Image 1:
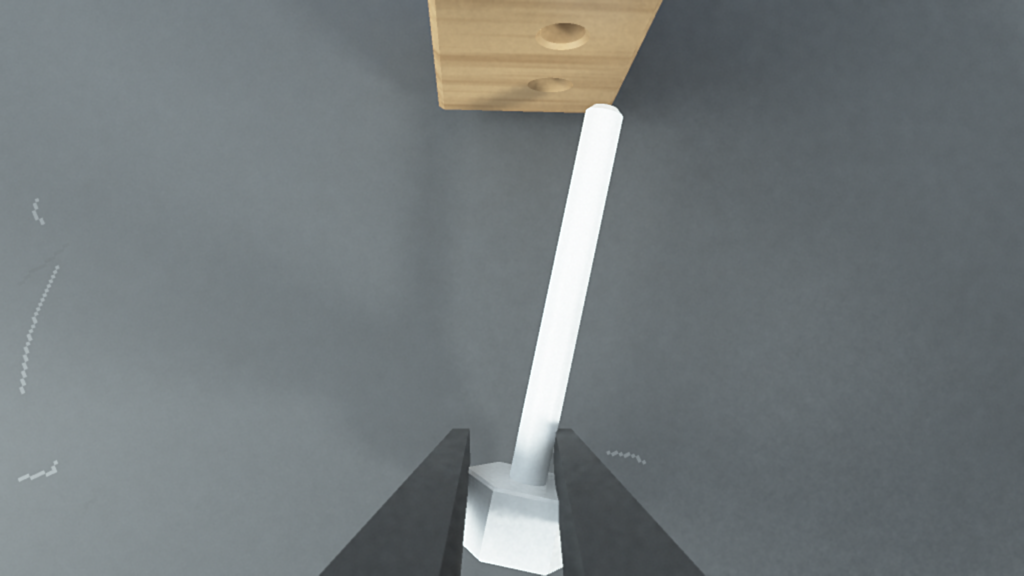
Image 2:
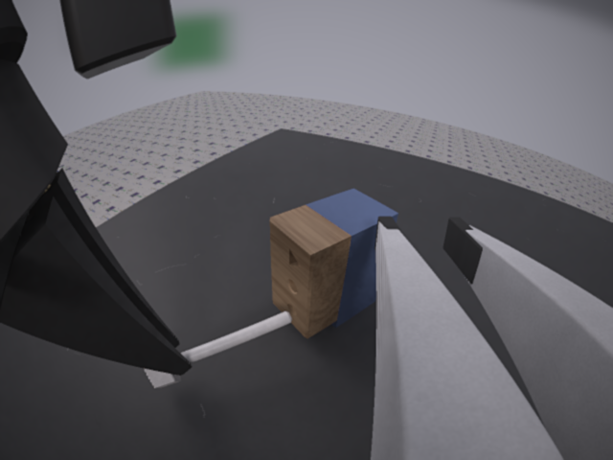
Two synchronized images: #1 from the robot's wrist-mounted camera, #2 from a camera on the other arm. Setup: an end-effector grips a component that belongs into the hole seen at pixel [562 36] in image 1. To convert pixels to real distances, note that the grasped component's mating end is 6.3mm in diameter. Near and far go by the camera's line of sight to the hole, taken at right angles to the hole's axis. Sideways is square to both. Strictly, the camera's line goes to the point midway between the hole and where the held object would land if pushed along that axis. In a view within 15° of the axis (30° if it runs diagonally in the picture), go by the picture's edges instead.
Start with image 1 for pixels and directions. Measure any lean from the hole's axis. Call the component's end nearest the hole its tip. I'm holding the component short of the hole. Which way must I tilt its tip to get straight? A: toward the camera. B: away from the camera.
B
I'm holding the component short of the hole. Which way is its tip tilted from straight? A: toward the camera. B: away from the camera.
A
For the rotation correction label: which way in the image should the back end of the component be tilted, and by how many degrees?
Right, 13°
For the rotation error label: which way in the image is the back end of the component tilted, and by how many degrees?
Left, 13°
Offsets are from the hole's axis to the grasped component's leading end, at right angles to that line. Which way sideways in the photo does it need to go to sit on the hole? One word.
left
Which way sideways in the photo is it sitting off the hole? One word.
right
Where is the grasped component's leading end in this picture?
(605, 107)
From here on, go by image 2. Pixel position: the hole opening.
(292, 286)
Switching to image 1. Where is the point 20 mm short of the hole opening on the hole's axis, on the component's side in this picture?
(563, 159)
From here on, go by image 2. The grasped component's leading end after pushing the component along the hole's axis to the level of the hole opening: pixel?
(301, 309)
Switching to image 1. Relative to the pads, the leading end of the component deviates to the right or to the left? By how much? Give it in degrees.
right, 12°
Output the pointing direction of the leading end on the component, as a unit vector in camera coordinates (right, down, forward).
[0.21, -0.98, 0.02]
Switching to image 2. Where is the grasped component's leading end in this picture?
(290, 316)
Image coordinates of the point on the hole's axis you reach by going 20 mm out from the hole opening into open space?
(258, 303)
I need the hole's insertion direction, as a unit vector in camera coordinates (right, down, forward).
[0.79, -0.32, 0.53]
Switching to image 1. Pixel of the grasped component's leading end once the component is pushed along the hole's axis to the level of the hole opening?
(604, 66)
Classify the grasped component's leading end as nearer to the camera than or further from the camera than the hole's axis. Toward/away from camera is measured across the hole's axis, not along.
further
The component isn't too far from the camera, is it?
Yes, it is.
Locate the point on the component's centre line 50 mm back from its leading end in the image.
(545, 397)
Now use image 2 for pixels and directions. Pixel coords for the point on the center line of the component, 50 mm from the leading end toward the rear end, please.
(197, 353)
